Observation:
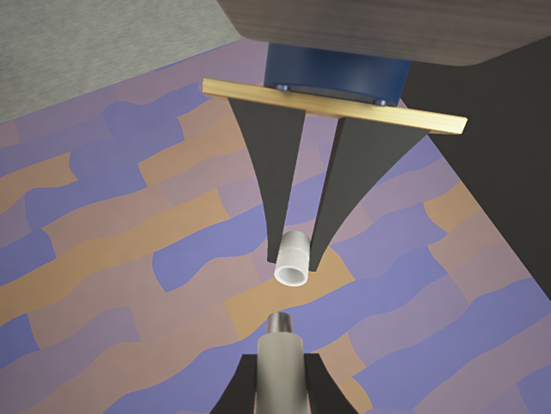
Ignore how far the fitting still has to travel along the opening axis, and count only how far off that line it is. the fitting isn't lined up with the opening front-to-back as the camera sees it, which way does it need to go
forward, toward the camera

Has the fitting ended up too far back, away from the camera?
Yes

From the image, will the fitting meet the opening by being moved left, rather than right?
No

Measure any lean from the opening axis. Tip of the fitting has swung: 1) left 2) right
1
